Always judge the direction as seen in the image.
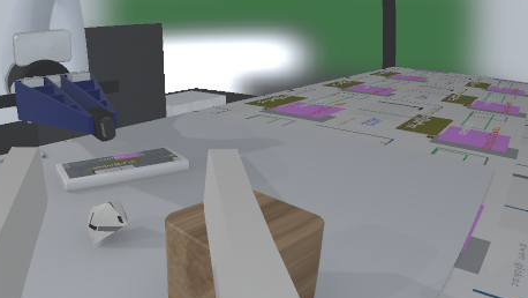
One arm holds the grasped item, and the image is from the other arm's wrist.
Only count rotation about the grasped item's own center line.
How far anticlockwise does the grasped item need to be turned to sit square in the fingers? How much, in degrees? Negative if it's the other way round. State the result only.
-7
